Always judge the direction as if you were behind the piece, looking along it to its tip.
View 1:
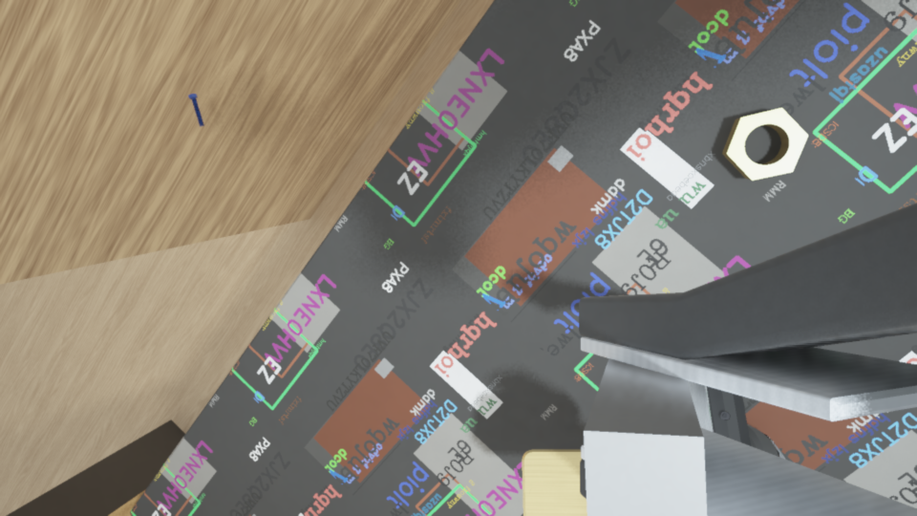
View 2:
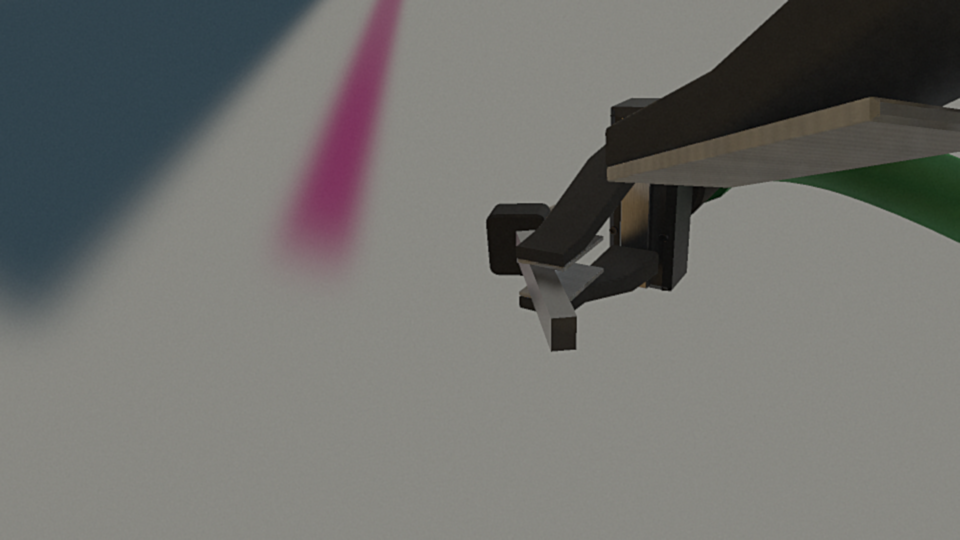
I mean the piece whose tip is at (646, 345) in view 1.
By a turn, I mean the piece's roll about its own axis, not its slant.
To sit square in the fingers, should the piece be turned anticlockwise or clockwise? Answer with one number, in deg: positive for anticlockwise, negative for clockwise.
-2
